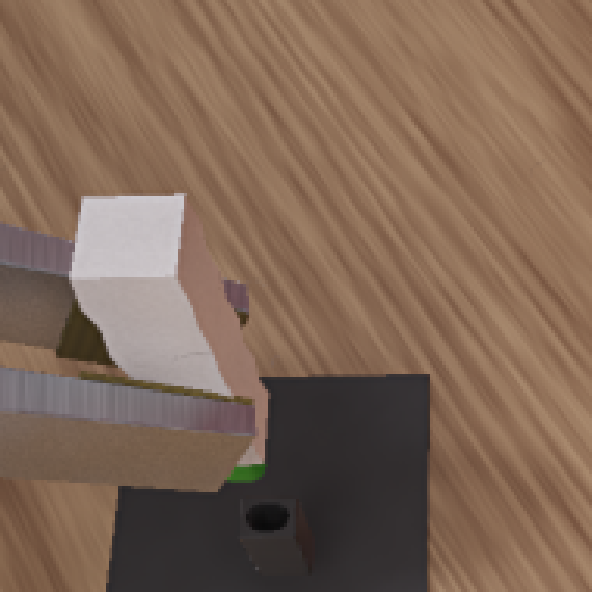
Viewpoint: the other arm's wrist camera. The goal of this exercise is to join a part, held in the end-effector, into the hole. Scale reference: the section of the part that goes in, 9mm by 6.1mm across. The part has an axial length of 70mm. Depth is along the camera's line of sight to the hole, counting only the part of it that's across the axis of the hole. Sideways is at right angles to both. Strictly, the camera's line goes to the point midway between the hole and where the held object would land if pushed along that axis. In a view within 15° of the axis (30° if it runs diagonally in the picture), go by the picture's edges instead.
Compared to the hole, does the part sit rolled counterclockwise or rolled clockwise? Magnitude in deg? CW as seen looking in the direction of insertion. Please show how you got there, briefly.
Across its tip, its midline runs from x=221, y=468 to x=264, y=467
Matched to the hole, that would run from x=221, y=468 to x=264, y=467
So it's rolled about 0°
Answer: 0 degrees
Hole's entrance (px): x=267, y=516
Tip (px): x=243, y=468
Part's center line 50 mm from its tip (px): x=170, y=321
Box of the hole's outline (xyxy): [246, 503, 288, 530]
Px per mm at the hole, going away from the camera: 4.2
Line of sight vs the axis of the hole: 27 degrees
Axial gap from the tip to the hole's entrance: 23.7 mm
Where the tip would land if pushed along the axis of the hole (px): x=267, y=516
